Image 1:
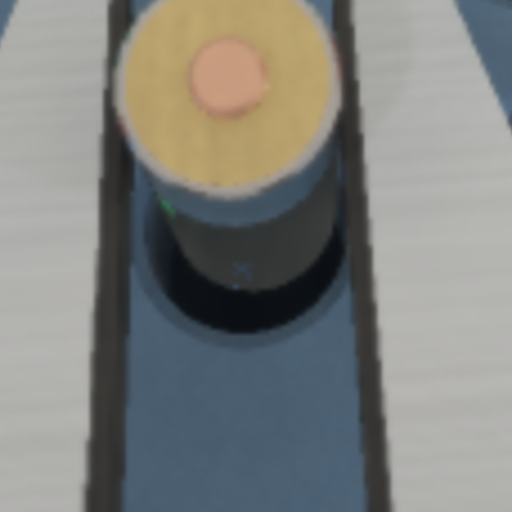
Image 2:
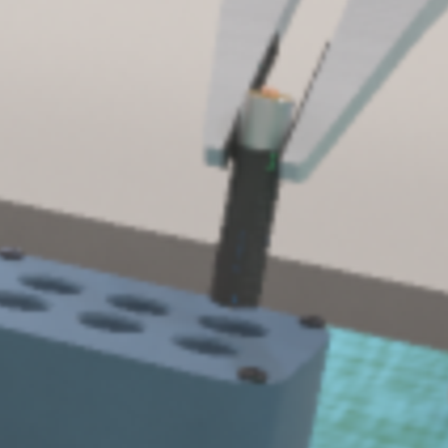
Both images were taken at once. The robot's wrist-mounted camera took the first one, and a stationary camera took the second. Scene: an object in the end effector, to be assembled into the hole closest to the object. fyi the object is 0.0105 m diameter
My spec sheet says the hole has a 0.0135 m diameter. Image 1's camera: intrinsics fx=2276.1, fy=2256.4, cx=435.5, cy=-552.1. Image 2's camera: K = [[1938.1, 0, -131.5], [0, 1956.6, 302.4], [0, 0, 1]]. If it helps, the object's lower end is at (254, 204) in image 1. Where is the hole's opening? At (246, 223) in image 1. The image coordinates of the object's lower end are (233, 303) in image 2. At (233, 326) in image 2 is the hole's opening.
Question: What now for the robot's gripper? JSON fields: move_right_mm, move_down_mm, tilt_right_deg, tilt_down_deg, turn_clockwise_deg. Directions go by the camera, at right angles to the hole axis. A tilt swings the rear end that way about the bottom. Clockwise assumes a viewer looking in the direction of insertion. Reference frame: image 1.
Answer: {"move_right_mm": -0.6, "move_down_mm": 0.6, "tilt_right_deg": 0, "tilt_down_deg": 0, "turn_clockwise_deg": 0}
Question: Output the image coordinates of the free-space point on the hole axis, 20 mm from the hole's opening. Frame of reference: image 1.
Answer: (234, 181)
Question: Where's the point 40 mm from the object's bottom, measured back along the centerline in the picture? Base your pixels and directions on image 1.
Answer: (231, 95)
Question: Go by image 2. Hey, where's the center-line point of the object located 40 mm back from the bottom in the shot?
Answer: (266, 114)
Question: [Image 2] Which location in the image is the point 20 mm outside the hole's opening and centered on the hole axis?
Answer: (249, 233)
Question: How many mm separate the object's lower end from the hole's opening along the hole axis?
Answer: 4.8 mm
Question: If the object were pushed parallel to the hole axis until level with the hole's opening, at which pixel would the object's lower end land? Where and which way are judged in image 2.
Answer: (229, 325)
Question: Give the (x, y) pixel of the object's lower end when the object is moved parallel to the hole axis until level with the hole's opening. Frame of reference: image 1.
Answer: (256, 213)
